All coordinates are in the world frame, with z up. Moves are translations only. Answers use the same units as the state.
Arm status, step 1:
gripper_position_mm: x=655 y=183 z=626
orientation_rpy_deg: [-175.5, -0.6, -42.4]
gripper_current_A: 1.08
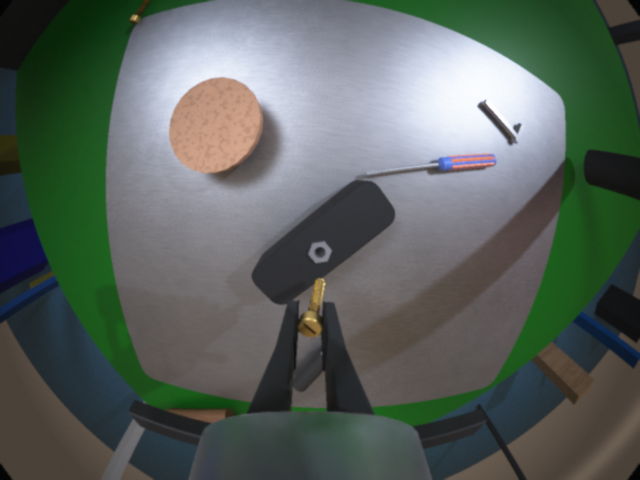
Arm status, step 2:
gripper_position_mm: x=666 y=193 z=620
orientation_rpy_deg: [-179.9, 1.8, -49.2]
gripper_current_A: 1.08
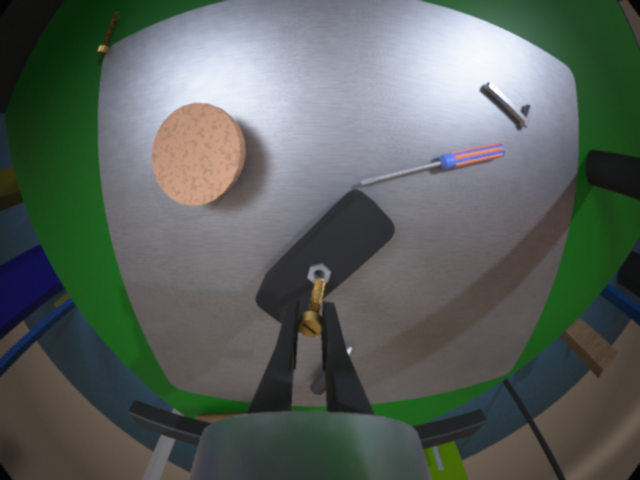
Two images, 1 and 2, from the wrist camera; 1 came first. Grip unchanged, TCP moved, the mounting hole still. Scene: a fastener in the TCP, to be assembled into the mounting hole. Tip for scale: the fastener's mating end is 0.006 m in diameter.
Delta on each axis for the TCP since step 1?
x=11 y=10 z=-6
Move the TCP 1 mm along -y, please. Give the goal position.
x=666 y=192 z=620
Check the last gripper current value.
1.08 A
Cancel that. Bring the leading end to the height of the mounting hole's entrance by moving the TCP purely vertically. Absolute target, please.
x=666 y=193 z=617
